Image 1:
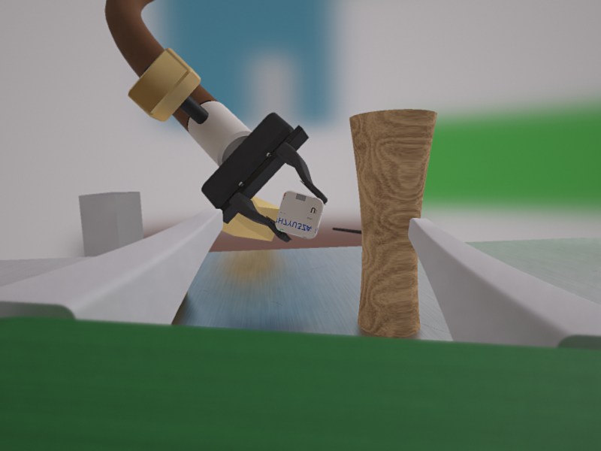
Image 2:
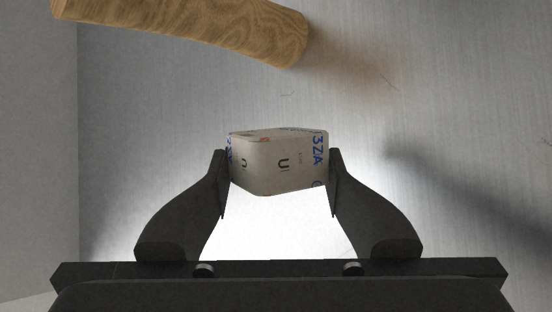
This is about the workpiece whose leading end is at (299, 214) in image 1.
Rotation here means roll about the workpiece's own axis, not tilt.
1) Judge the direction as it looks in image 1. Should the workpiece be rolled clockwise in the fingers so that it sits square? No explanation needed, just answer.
yes
